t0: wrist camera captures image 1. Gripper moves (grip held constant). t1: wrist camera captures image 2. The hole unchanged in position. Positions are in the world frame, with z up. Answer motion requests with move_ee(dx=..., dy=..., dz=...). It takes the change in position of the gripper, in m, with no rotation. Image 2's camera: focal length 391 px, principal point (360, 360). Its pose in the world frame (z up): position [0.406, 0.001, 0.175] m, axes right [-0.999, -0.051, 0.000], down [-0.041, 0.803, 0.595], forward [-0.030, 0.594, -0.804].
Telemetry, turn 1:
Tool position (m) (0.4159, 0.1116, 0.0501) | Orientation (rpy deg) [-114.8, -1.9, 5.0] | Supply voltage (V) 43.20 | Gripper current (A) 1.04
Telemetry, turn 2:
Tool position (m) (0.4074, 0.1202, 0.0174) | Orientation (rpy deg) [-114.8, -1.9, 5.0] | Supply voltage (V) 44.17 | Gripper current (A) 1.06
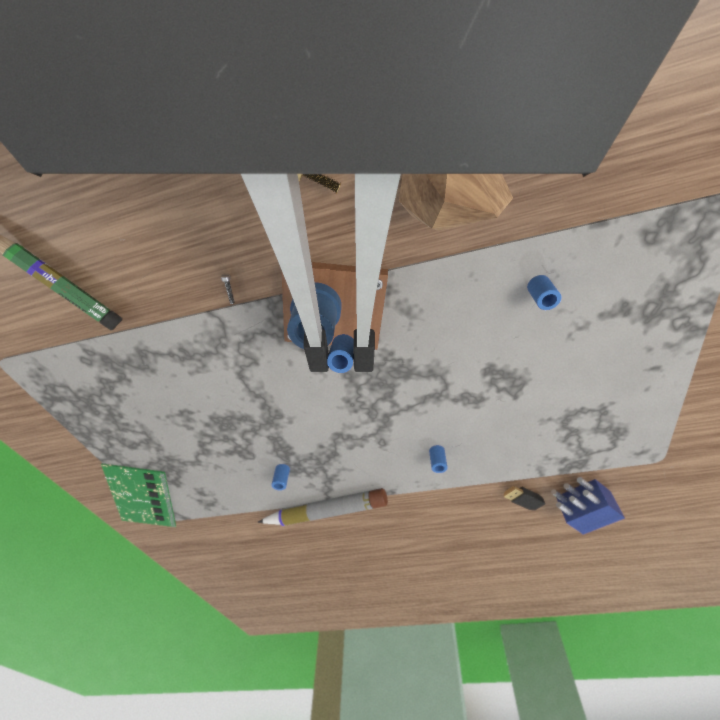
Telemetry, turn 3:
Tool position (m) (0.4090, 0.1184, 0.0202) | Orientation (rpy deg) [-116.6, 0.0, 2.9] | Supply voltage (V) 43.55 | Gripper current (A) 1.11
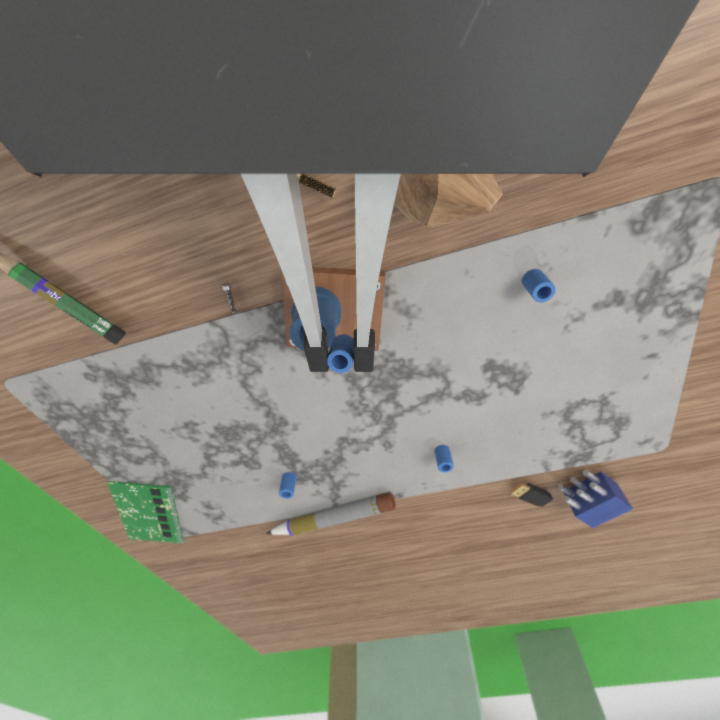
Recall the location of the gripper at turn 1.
(0.4159, 0.1116, 0.0501)

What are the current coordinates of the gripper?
(0.4090, 0.1184, 0.0202)

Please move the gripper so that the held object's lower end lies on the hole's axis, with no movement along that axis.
move_ee(dx=0.0170, dy=0.0013, dz=0.0000)

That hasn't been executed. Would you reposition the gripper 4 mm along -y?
move_ee(dx=0.0000, dy=-0.0040, dz=0.0000)
